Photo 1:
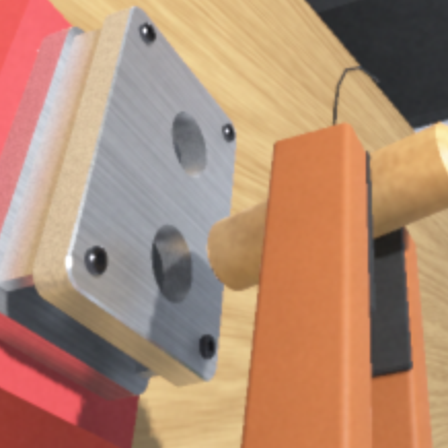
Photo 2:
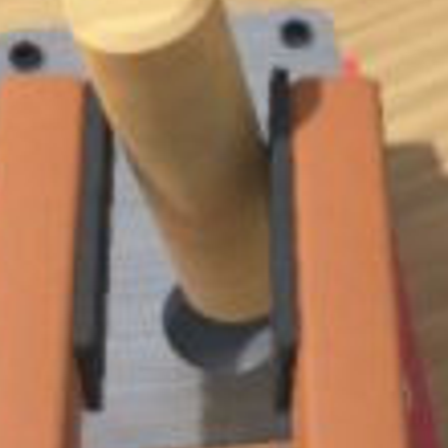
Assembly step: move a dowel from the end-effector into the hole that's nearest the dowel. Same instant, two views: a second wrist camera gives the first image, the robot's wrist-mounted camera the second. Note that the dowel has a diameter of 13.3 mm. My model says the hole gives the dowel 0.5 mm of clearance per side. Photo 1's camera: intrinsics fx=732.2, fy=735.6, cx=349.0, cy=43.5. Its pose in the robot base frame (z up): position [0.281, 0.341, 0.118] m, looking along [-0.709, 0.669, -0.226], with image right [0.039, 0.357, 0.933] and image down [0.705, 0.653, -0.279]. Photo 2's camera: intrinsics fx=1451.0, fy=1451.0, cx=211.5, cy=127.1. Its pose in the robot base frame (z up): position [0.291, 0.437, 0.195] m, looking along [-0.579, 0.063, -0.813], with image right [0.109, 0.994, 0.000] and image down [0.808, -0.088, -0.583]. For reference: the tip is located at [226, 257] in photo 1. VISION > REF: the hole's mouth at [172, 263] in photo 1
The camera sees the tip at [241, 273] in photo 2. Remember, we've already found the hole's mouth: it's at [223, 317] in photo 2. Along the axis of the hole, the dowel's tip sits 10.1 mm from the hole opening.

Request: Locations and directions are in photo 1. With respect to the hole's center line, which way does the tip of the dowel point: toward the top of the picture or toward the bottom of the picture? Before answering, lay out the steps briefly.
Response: Tip at [226, 257]
30 mm back along its center line: [364, 198]
If it were straight, that would be at [379, 220]
The difference has a component of 24.4 px toward the top of the picture
At about 5.95 px/mm, that's 24.4 / 5.95 = 4.1 mm
Its back end leans asin(4.1 / 30) = 8° that way, so its tip points toward the bottom of the picture
Final answer: down
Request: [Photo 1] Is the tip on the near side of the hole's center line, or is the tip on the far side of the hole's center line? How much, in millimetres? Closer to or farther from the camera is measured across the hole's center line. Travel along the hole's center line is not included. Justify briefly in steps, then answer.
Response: Photo 1: tip at [226, 257], hole at [172, 263]
Photo 2: tip at [241, 273], hole at [223, 317]
Let g be the gap along the axis, d the offset away from photo 1's camera, and s the offset downward in photo 1
s ≈ 1.2 mm
In photo 1 it looks 9.5 mm out along the axis: 0.87 g + 0.5 d = 9.5
In photo 2 it looks 2.0 mm across the axis (right is positive): 0.77 d + 0.64 s = 2.0
Solving: g = 10.0 mm, d = 1.6 mm
Final answer: far side, 1.6 mm
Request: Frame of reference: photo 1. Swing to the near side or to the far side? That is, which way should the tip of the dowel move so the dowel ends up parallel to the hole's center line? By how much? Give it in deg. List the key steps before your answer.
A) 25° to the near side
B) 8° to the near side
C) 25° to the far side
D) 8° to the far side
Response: If it were straight, the dowel would be seen about 64° from end-on
It's seen about 56° from end-on
Its back end leans 64 - 56 = 8° to the near side, so its tip points to the far side
Final answer: B
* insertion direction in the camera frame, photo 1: [-0.93, 0.28, 0.23]
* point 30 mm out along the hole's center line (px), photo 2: [225, 173]
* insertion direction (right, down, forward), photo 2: [0.00, 0.58, 0.81]
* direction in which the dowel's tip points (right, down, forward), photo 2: [0.20, 0.58, 0.79]
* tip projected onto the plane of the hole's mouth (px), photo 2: [240, 317]
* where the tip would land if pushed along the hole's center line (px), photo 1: [178, 268]
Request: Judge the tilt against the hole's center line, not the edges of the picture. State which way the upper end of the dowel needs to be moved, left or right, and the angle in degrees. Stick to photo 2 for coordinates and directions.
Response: Right, 12 degrees
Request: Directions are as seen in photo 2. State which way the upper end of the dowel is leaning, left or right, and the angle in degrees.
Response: Left, 12 degrees
